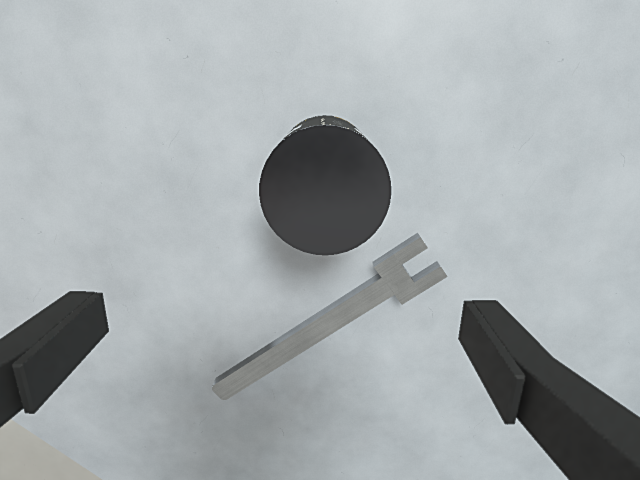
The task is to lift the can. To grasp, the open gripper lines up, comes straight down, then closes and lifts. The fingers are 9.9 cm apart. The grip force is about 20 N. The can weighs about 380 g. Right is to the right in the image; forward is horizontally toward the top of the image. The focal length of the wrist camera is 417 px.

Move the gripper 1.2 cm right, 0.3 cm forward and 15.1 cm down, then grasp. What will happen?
It's held firmly, and lifts cleanly.
